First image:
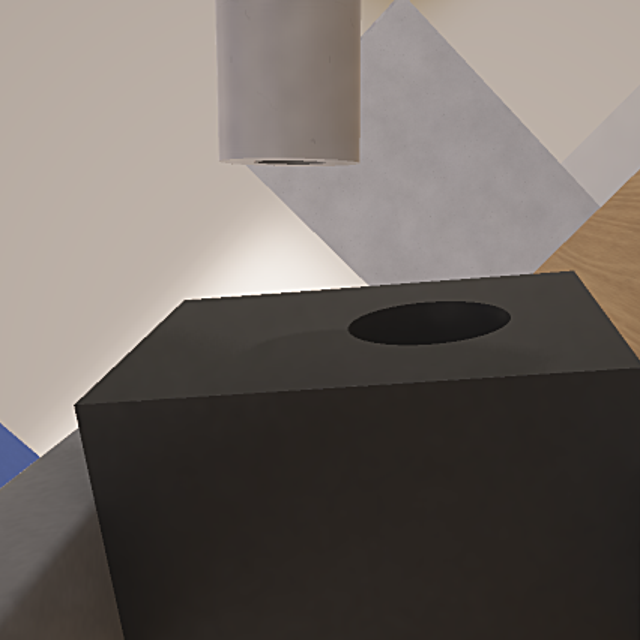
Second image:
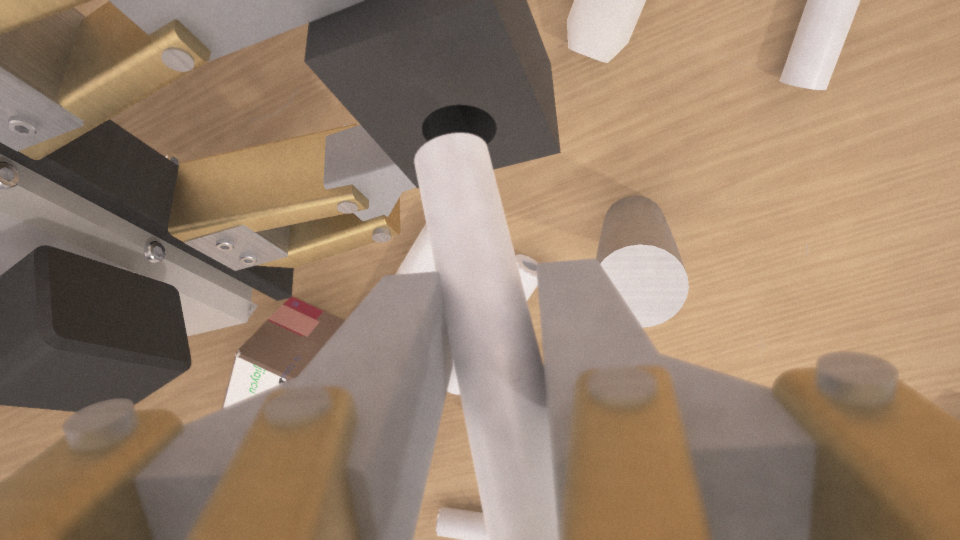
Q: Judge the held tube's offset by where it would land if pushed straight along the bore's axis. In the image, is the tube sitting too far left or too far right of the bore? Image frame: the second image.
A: Left

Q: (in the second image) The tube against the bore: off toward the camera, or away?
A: toward the camera

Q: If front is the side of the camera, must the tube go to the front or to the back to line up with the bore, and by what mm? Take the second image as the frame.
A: To the back, 10.2 mm.

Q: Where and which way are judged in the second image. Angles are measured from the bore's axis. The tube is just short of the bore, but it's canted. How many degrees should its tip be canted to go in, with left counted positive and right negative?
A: -10°

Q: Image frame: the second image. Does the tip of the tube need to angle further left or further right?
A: Further right

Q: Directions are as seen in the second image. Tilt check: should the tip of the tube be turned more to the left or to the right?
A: right
